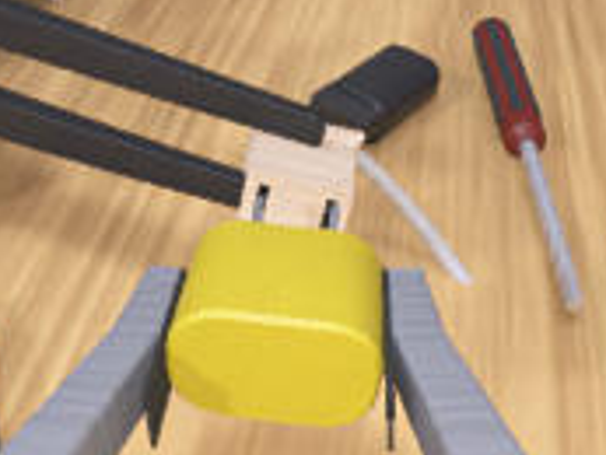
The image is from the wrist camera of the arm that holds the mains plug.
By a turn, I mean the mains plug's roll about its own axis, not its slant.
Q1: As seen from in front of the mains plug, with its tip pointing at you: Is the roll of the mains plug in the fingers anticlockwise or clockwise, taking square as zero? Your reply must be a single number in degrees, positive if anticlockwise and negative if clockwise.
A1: 6
